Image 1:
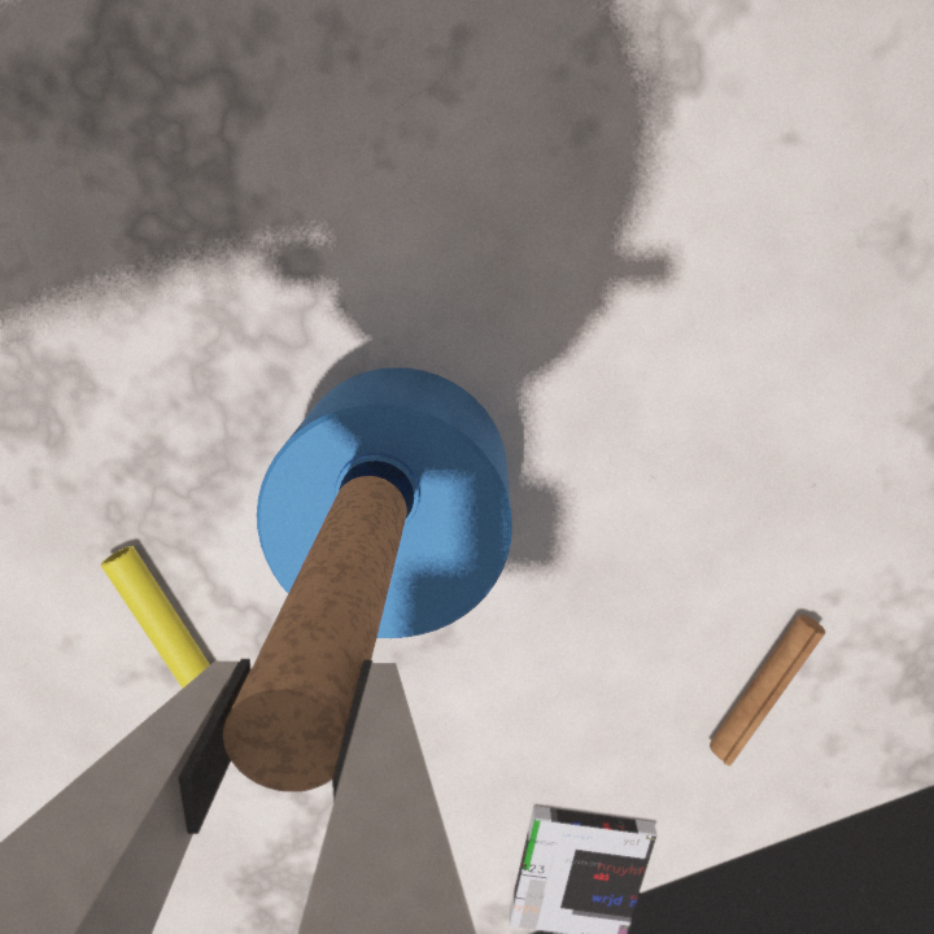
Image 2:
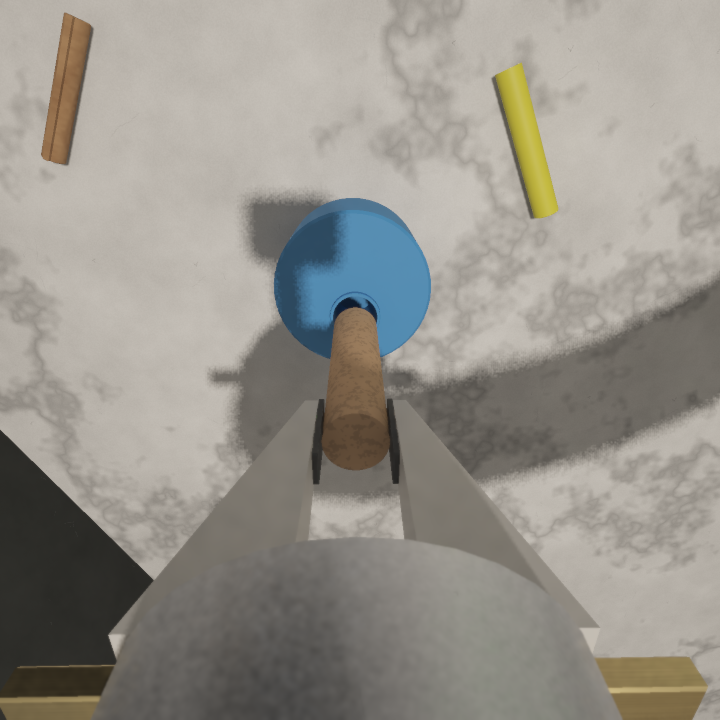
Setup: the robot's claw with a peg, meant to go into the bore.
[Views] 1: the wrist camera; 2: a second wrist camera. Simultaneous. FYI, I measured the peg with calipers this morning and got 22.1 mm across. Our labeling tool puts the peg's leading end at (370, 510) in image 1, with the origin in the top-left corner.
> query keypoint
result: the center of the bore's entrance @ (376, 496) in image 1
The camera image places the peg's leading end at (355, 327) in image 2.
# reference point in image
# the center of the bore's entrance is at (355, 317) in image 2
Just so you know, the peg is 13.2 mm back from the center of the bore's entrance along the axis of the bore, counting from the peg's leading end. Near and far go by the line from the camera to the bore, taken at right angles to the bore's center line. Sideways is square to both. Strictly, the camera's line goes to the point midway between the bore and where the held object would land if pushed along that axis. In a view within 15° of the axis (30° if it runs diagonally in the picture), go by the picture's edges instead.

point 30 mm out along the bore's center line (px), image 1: (362, 536)
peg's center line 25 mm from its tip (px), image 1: (357, 546)
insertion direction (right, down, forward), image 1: [0.02, -0.34, 0.94]
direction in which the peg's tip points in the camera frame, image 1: [0.02, -0.34, 0.94]
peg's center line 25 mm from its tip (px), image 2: (355, 347)
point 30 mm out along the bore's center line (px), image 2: (355, 338)
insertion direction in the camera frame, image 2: [-0.02, -0.42, 0.91]
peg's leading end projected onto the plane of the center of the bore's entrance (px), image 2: (355, 319)
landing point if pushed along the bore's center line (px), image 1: (376, 493)
